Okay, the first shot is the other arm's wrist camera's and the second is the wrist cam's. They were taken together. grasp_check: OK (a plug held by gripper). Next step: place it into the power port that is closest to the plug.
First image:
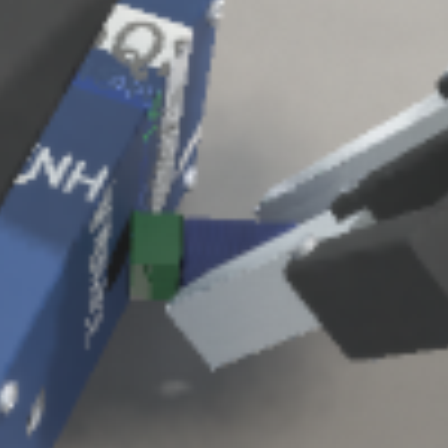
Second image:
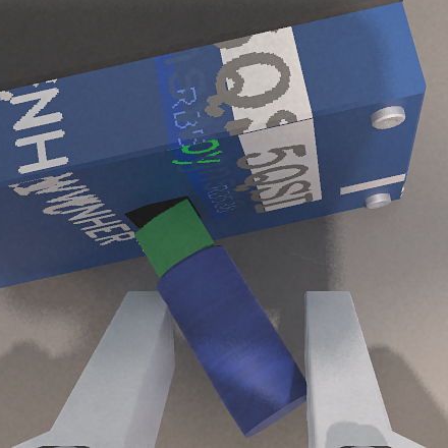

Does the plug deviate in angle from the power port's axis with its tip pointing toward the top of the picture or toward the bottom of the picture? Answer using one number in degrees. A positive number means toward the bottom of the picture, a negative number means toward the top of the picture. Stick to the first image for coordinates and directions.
16.5

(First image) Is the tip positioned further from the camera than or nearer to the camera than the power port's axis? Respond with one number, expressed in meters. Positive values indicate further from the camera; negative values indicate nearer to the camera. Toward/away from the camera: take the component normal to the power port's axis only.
-0.0001

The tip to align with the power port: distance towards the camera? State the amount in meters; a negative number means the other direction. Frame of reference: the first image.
-0.0001

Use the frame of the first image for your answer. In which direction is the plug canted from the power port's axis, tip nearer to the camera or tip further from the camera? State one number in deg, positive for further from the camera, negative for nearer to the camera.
-11.9

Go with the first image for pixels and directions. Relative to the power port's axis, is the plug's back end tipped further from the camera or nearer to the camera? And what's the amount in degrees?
11.9° further

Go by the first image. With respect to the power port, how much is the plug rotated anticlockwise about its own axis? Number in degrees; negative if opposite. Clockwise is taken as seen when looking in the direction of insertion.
-4.2
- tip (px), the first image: x=129, y=258
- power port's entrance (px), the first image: x=119, y=255
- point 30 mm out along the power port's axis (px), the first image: x=273, y=311
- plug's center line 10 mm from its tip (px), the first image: x=184, y=261
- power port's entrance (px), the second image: x=163, y=214
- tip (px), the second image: x=165, y=225
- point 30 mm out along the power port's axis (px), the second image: x=193, y=389
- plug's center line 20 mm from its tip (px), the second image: x=224, y=324
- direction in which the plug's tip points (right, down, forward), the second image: [-0.53, -0.79, 0.30]
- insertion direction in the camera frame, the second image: [-0.21, -0.93, 0.30]
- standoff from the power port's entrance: 0.0021 m
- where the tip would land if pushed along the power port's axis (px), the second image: x=163, y=213
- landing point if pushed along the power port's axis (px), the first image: x=119, y=255
